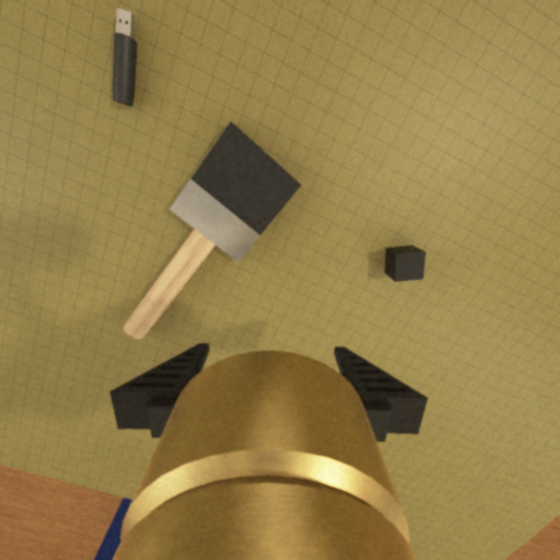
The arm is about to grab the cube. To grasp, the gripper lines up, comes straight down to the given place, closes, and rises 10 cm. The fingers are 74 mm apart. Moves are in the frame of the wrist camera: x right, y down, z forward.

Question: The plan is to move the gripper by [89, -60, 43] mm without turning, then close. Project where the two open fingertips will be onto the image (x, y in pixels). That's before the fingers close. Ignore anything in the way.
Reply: [343, 252] and [441, 255]

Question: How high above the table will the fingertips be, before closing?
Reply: 10 mm

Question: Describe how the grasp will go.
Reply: It's held firmly, and lifts cleanly.

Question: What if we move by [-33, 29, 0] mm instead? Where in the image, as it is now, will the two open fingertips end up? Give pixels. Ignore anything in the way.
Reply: [154, 396] and [278, 398]

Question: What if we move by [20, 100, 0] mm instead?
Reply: [243, 515] and [367, 516]

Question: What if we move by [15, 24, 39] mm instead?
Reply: [243, 367] and [344, 369]
